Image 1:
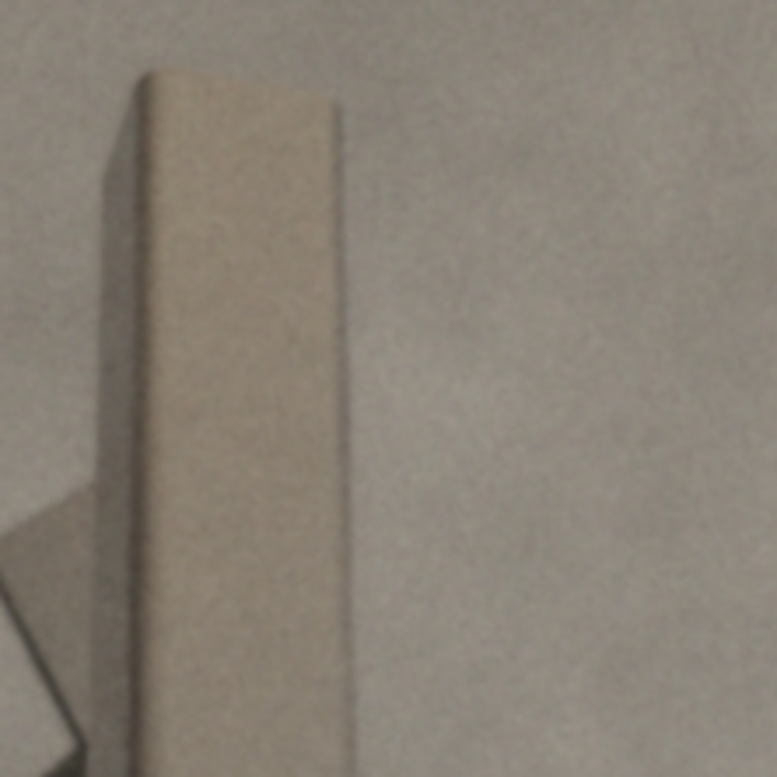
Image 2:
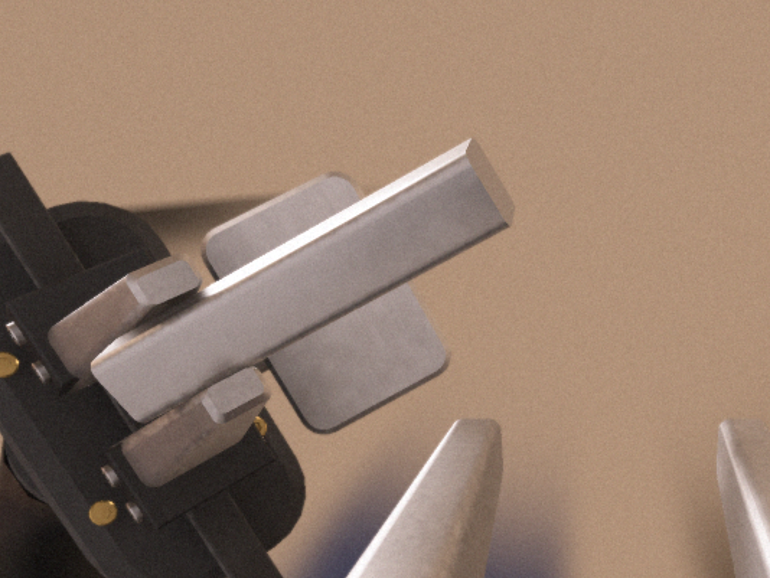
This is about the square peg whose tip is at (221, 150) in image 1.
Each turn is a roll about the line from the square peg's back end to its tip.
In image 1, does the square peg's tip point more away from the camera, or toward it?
Away
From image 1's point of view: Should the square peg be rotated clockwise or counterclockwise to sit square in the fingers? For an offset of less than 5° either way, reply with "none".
Counterclockwise
